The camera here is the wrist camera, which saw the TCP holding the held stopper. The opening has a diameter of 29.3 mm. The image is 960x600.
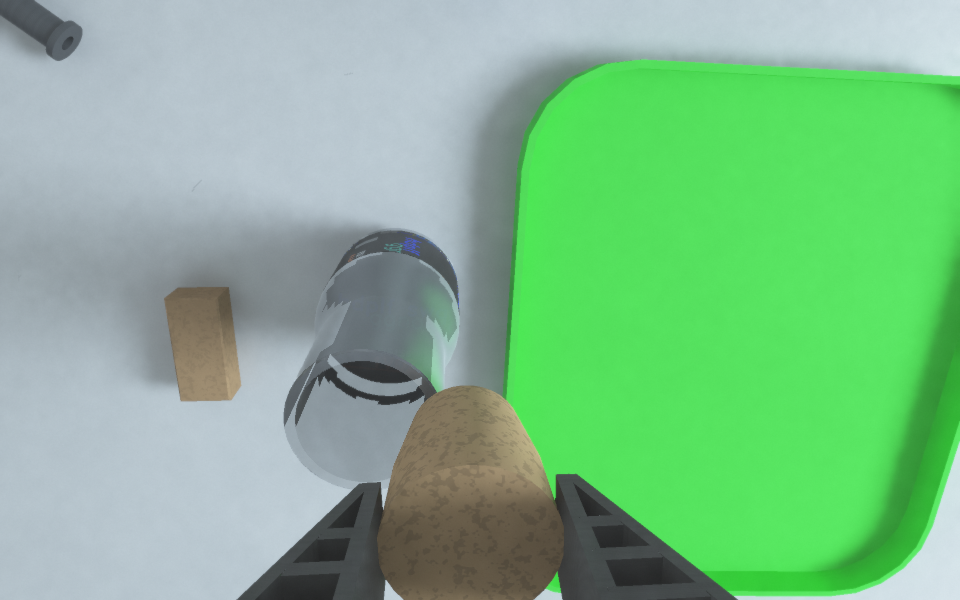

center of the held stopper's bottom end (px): x=465, y=435
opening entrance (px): x=364, y=423
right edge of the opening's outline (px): x=432, y=428
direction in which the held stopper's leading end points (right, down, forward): [-0.05, -0.32, 0.95]
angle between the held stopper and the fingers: 0 deg
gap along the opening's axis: 5.2 mm
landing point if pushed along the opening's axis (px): x=465, y=423
